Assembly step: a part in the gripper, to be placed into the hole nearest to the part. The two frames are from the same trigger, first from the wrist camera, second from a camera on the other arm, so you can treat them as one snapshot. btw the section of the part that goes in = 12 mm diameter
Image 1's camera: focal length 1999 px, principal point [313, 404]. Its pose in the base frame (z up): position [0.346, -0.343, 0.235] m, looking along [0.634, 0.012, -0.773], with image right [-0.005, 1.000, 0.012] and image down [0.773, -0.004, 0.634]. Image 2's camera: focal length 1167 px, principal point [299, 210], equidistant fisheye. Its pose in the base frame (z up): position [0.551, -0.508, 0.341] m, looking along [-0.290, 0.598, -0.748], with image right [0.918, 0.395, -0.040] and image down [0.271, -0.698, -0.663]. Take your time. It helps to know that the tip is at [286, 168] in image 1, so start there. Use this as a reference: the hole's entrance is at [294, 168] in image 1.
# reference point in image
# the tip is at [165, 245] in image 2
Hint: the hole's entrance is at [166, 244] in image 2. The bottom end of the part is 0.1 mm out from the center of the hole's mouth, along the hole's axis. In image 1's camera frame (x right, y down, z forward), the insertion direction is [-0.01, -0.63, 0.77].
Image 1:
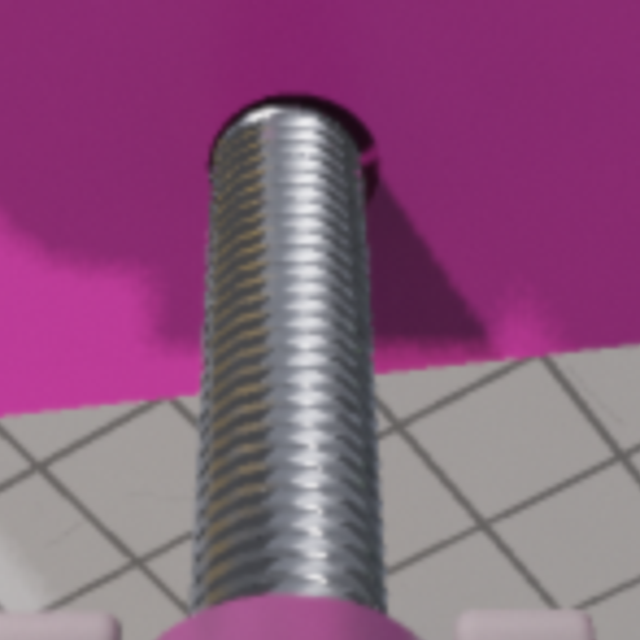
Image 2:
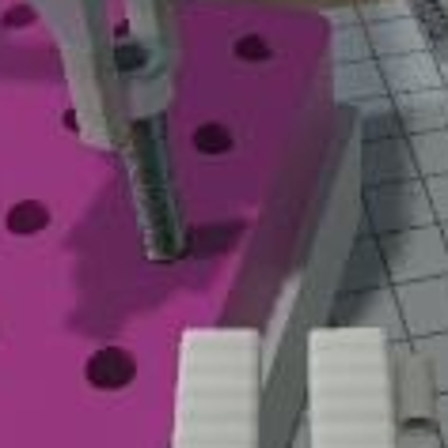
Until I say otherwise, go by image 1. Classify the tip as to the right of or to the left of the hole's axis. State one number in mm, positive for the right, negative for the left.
-0.6
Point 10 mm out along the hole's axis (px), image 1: [294, 242]
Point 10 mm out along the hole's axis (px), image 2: [161, 219]
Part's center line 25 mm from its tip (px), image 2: [152, 182]
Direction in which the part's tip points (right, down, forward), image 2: [0.04, 0.66, 0.75]
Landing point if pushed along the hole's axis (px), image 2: [165, 245]
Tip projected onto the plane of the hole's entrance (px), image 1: [286, 167]
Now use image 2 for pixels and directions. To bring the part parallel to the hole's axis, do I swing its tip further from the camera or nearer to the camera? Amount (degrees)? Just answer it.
0 degrees
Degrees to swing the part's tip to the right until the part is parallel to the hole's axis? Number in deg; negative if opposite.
0
